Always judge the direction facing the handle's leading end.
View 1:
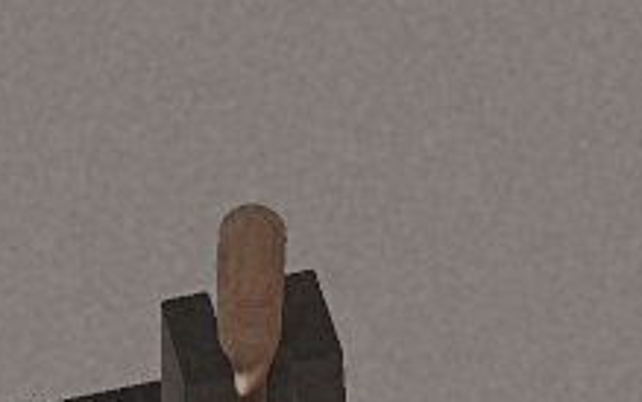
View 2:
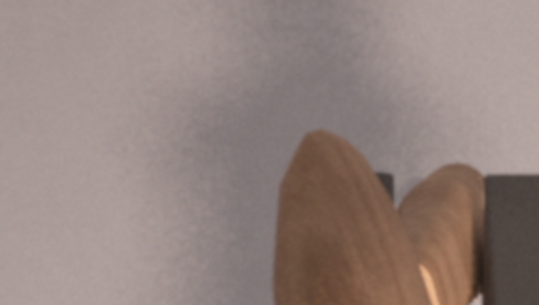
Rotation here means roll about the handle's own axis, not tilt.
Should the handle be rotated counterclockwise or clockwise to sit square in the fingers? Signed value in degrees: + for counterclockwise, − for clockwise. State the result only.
18
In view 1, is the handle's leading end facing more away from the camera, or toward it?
toward
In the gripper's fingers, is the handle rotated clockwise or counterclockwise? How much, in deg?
18° clockwise
